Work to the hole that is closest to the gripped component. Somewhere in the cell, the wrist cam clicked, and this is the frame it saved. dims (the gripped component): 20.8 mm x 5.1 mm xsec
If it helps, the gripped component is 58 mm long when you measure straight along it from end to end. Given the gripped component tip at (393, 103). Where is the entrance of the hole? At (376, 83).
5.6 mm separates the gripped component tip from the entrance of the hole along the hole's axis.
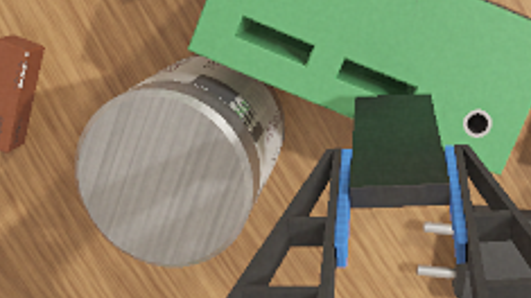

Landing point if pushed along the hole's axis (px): (393, 99)
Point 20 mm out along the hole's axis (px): (375, 97)
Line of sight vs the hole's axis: 10°
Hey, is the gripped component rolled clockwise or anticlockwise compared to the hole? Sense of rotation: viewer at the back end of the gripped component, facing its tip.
Anticlockwise
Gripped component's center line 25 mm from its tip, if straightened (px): (394, 124)
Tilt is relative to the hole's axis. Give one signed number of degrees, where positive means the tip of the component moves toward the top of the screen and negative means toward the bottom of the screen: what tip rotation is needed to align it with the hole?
-8
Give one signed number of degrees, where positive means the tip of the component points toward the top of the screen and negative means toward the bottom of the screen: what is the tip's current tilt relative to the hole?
8
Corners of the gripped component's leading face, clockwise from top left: (355, 95), (430, 93), (431, 110), (356, 113)
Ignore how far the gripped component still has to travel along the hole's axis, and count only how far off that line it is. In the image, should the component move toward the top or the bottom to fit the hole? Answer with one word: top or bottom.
top
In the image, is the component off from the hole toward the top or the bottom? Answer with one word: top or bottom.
bottom
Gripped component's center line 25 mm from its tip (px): (395, 137)
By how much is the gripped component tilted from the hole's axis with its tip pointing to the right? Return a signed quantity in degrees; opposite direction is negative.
-1
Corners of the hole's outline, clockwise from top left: (344, 58), (416, 87), (407, 107), (336, 78)
